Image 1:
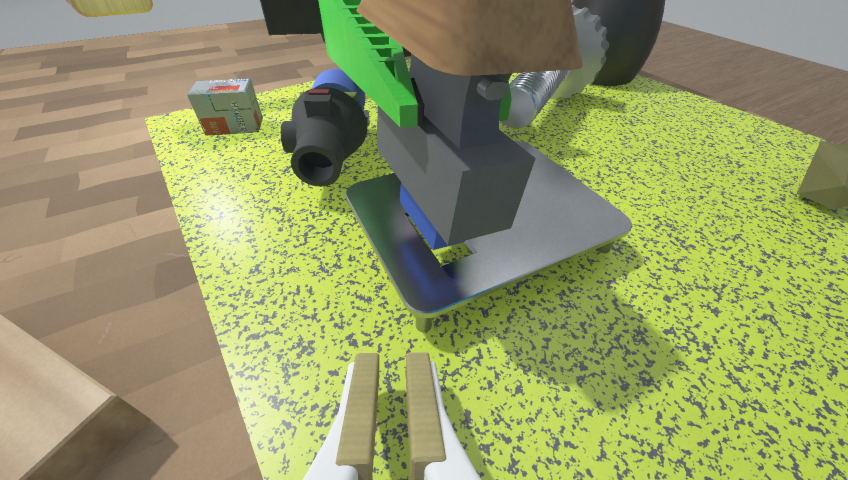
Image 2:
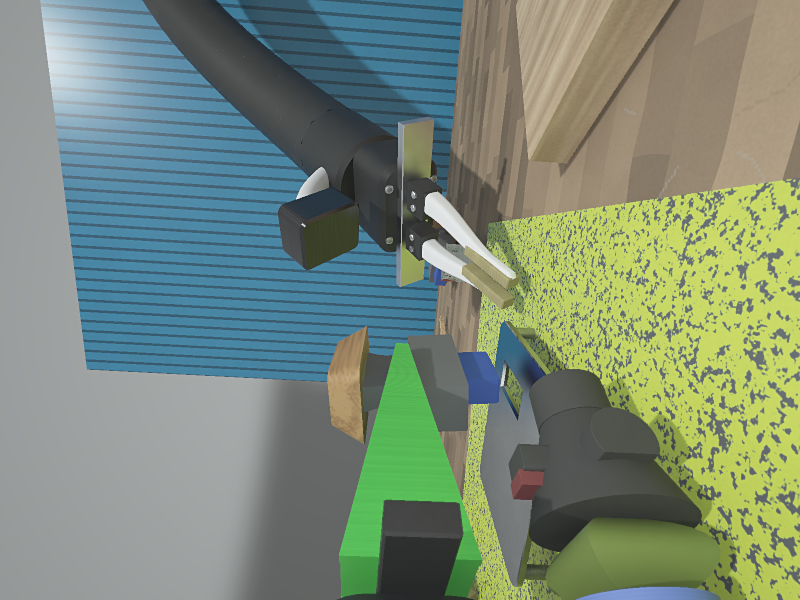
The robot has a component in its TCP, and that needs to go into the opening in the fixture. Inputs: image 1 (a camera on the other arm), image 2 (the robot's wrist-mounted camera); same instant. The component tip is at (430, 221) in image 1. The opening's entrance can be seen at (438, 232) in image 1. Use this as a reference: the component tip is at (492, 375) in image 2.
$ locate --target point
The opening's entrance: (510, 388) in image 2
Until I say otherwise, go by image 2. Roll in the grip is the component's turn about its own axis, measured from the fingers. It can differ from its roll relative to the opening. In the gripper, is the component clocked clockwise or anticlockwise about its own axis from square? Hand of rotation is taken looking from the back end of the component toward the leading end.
Anticlockwise
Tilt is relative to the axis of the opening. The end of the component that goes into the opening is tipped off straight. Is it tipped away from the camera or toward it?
toward
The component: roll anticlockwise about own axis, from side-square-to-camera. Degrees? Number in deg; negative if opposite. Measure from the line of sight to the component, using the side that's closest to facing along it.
-28.8
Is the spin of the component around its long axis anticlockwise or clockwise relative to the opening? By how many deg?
0.8° clockwise
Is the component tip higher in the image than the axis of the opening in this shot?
Yes
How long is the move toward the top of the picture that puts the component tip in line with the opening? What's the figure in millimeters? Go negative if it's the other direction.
-5
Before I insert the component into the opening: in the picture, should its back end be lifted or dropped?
Lifted
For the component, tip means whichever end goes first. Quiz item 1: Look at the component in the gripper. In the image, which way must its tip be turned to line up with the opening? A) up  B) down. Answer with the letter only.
B
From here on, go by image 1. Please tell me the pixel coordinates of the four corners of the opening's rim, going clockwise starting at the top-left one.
(407, 214), (436, 205), (473, 251), (441, 263)
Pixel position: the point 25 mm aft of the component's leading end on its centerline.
(441, 148)
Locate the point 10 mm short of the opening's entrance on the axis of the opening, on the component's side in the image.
(440, 208)
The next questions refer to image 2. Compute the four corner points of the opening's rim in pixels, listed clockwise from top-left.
(504, 362), (521, 391), (517, 417), (501, 385)
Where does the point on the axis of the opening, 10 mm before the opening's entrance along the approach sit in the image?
(486, 387)
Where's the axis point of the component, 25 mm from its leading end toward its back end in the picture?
(431, 377)
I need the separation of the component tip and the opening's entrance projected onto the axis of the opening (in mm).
8
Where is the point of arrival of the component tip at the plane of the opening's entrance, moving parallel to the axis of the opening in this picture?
(511, 376)
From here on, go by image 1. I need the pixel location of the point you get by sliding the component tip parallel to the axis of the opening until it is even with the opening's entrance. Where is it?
(430, 239)
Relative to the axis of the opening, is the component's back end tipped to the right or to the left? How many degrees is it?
4.9° right
